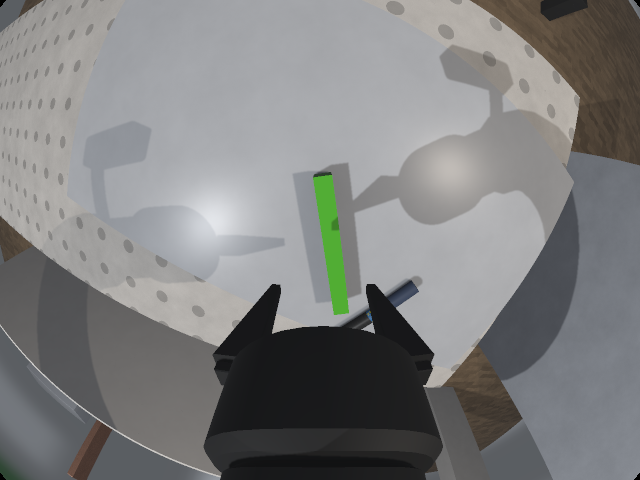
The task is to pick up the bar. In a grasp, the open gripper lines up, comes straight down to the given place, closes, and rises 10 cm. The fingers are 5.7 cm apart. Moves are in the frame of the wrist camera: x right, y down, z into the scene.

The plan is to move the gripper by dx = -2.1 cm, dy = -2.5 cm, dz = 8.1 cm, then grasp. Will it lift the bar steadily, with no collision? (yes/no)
no

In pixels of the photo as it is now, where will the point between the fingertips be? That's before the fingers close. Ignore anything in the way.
(301, 247)

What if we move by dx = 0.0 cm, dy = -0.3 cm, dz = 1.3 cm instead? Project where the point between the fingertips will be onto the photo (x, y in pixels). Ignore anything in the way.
(323, 281)

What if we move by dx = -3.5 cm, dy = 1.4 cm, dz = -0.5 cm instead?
(270, 310)

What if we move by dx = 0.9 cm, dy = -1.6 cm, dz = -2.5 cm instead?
(340, 269)

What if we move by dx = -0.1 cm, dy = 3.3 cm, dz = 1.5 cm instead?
(321, 327)

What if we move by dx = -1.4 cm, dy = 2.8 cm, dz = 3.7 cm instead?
(305, 312)

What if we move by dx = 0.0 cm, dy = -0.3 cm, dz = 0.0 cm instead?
(323, 284)

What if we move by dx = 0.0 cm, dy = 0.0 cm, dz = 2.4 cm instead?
(323, 282)

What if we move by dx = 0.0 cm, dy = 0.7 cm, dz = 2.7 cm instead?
(322, 290)
